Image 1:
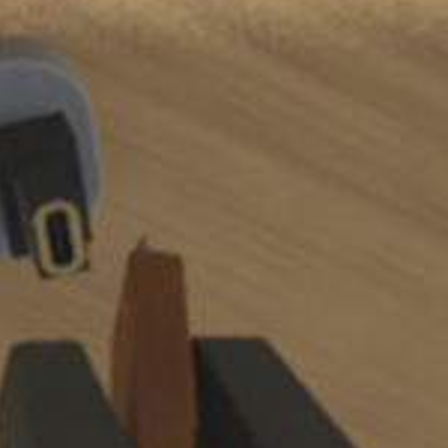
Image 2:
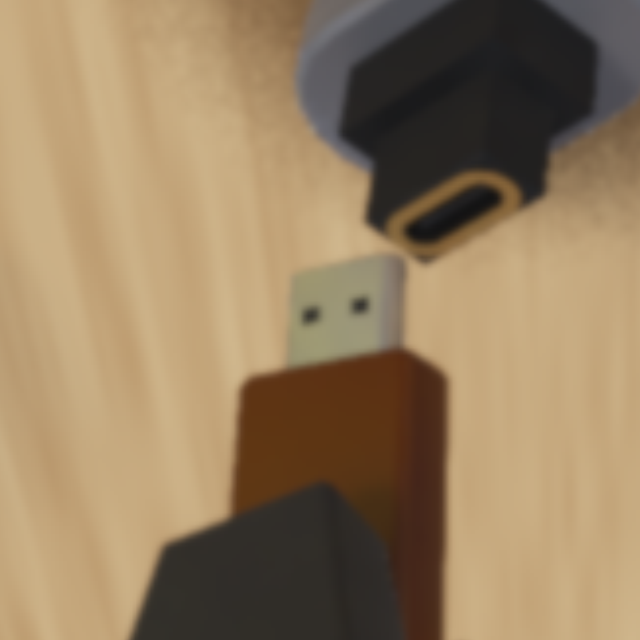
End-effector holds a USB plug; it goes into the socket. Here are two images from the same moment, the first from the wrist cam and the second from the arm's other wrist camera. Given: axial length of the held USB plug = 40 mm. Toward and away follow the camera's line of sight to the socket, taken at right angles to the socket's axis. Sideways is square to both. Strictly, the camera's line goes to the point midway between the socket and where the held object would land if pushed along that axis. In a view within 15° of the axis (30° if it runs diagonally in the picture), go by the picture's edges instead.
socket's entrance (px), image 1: (59, 238)
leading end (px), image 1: (145, 265)
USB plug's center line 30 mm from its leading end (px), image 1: (151, 432)
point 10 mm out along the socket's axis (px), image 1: (81, 290)
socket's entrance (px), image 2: (452, 214)
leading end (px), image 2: (348, 267)
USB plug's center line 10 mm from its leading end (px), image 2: (341, 422)
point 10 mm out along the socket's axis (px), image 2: (437, 336)
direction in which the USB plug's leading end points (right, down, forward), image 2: [0.03, -0.83, 0.56]
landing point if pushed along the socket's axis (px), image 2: (366, 161)
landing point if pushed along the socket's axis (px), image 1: (123, 220)
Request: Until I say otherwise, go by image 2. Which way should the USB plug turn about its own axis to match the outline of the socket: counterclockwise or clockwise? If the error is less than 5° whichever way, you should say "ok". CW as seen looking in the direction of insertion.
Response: counterclockwise
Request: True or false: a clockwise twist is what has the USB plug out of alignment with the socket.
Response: True
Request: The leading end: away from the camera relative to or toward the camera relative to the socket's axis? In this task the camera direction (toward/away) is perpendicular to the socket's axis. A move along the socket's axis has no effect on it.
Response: toward
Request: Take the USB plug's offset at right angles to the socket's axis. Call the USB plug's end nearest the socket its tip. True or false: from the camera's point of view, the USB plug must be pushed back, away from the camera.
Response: True
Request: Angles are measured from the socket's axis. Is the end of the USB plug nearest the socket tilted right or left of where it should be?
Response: left
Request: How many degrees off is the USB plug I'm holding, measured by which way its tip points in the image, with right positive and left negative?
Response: -6°
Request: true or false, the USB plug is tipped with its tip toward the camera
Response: true
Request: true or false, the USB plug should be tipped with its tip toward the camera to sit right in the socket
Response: false
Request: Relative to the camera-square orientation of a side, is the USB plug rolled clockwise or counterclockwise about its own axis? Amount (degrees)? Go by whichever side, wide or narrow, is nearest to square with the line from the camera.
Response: counterclockwise, 34°
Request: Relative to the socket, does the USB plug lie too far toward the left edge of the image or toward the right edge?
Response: It lies too far toward the left edge.
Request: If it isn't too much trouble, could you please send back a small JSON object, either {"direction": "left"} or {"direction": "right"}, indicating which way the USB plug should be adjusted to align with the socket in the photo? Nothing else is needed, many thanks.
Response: {"direction": "right"}
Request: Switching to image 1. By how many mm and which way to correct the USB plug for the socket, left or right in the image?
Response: 7.3 mm left
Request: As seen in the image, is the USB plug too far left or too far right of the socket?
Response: Too far right
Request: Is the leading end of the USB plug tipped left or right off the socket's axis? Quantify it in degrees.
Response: right, 12°
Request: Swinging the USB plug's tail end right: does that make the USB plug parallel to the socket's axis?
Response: yes
